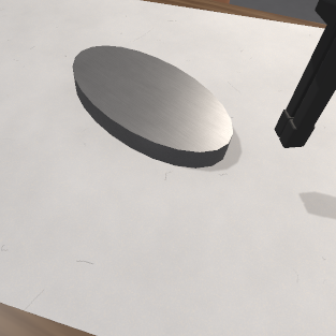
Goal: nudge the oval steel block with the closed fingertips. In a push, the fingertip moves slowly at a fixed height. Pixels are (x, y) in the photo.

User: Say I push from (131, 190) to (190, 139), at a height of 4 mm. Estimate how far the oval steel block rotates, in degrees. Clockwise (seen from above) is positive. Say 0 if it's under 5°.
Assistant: -22
